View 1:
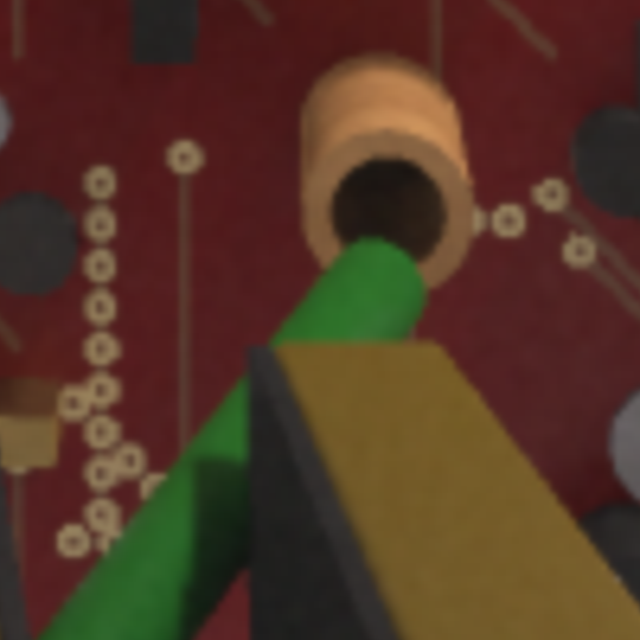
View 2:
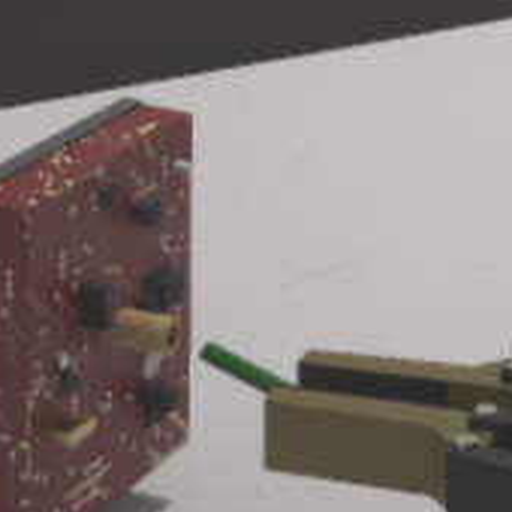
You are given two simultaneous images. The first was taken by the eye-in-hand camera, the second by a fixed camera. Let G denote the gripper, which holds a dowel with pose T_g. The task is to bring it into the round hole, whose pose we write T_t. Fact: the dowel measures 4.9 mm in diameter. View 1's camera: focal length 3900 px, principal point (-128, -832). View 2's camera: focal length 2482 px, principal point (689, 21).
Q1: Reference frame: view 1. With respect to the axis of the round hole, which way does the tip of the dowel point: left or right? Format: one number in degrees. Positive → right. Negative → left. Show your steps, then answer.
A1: Tip at (376, 288)
30 mm back along its center line: (189, 541)
If it were straight, that would be at (397, 505)
The difference has a component of 211.6 px left
At about 23.85 px/mm, that's 211.6 / 23.85 = 8.9 mm
Its back end leans asin(8.9 / 30) = 17° that way, so its tip points right
Final answer: 17
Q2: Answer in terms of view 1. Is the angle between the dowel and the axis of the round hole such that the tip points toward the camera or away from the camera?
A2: toward
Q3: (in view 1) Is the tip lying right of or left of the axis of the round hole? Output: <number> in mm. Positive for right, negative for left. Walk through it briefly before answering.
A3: Tip at (376, 288), round hole at (388, 214)
Gap along the axis ≈ 9.6 mm
Pushed straight in, it lands at (371, 232)
Its miss has a component of 18.9 px left
Scale that way ≈ 19.4 px/mm
Offset = 18.9 / 19.4 = 1.0 mm
Final answer: -1.0
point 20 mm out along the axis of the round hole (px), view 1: (402, 335)
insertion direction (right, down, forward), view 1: [0.10, -0.02, 0.99]
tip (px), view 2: (207, 351)
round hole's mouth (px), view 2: (172, 337)
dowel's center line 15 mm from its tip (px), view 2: (253, 375)
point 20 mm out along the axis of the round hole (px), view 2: (249, 354)
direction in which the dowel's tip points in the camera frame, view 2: [-0.80, -0.30, 0.52]
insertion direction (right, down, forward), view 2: [-0.94, -0.16, 0.30]
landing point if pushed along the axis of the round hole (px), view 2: (170, 343)
